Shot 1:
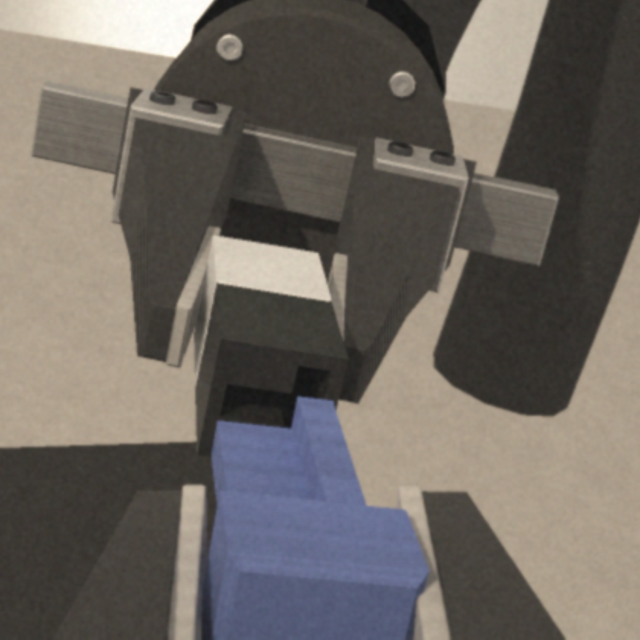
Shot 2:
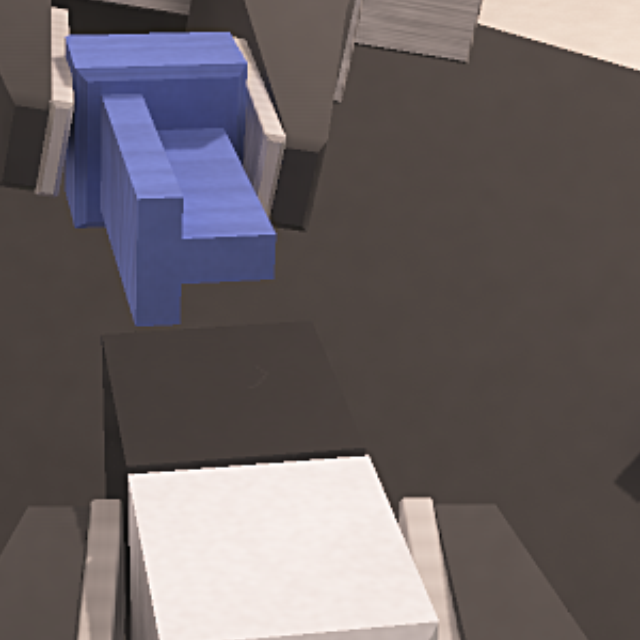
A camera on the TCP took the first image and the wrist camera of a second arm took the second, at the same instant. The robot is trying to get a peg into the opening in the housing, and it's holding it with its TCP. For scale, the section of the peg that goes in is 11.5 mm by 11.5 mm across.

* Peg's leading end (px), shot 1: (268, 444)
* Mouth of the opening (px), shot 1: (272, 407)
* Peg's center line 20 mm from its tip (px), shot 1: (290, 549)
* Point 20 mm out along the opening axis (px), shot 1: (284, 493)
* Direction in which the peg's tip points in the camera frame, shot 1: [-0.10, -0.32, 0.94]
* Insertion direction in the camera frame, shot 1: [-0.07, -0.32, 0.94]
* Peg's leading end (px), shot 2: (206, 260)
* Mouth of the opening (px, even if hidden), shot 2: (207, 420)
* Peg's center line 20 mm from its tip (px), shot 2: (169, 167)
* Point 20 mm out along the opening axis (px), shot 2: (174, 301)
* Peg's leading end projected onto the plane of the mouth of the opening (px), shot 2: (240, 364)
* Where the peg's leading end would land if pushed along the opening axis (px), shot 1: (259, 370)
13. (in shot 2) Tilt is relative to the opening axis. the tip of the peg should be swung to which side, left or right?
left
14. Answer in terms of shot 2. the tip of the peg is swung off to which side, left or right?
right
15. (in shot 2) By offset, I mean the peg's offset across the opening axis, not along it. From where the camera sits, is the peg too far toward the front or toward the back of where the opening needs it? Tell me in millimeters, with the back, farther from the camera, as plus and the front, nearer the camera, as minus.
-4 mm
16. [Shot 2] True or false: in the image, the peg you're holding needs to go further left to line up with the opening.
True
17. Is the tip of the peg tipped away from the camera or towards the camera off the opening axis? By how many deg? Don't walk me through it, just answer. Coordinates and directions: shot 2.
1° away
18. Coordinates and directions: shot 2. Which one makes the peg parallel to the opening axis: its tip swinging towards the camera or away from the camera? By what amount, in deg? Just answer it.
1° towards
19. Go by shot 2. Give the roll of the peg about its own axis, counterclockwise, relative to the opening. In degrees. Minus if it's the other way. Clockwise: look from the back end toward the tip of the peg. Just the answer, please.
2
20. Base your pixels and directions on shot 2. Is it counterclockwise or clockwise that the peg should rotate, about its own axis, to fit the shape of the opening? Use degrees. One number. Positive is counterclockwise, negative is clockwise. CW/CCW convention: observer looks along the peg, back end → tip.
-2
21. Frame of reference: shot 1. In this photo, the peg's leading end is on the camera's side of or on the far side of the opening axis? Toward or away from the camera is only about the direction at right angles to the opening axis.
Camera's side
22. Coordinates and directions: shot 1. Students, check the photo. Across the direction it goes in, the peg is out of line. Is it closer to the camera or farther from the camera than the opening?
Closer
